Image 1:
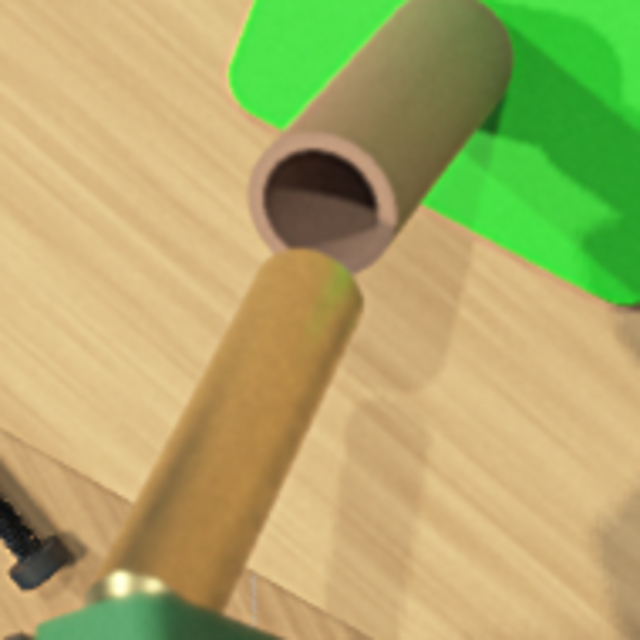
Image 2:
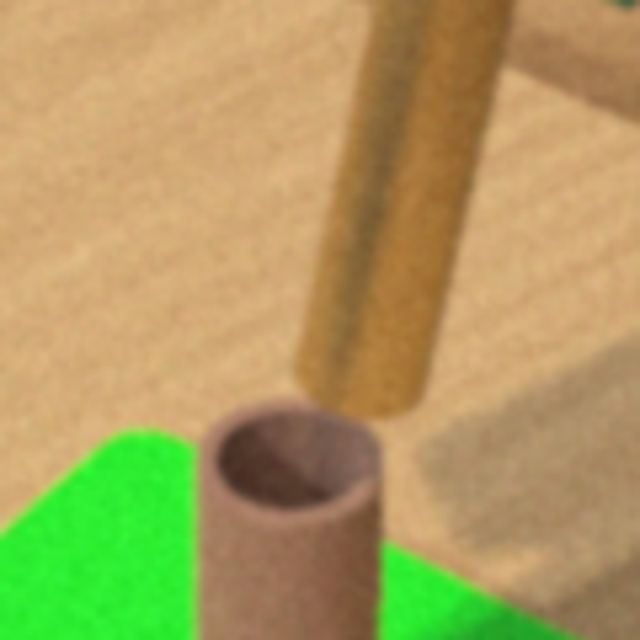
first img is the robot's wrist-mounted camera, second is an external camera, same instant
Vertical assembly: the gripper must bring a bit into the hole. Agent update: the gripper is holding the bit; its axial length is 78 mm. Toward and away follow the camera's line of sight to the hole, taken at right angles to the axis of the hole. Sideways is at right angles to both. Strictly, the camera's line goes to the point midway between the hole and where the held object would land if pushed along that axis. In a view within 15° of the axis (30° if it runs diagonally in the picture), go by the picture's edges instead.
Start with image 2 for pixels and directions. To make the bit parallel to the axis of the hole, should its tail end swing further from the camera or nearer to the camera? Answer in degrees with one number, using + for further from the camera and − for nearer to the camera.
-1

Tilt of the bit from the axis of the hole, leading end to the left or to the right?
left

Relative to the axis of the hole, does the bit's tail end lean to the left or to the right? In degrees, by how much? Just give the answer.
9° right

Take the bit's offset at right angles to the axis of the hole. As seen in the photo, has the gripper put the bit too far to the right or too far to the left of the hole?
It has put it too far to the right.

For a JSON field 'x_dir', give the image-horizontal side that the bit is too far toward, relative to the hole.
right

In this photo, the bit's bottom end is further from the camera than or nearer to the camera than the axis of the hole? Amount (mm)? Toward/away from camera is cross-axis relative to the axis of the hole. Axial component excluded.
0.4 mm further
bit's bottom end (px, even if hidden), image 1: (311, 290)
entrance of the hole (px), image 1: (320, 206)
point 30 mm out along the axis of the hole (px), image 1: (150, 409)
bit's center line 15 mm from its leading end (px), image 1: (245, 422)
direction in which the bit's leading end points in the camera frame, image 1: [0.37, -0.68, 0.63]
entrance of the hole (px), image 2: (289, 460)
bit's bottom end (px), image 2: (357, 386)
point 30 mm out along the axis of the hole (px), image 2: (292, 62)
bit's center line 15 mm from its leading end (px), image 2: (403, 188)
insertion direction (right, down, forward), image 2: [-0.02, 0.84, 0.54]
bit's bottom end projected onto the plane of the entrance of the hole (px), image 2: (356, 456)
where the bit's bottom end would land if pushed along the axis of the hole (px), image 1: (338, 256)

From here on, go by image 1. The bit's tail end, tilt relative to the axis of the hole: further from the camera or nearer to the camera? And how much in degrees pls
5° further

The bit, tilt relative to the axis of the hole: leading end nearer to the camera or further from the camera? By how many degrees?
5° nearer
